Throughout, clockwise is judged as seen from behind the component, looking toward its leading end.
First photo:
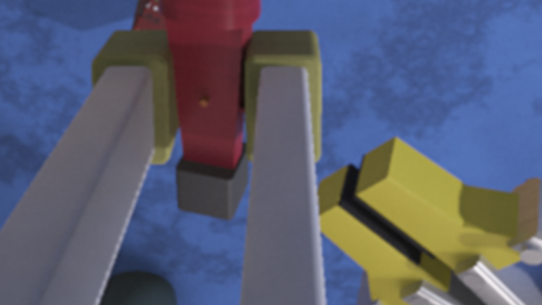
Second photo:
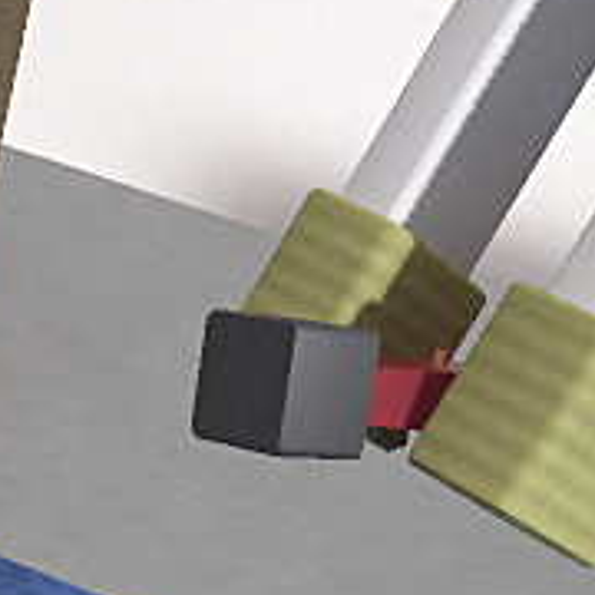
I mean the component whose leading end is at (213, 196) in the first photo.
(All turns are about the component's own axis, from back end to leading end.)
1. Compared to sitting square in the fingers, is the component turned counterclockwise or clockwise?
Clockwise

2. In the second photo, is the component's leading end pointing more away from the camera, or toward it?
Toward
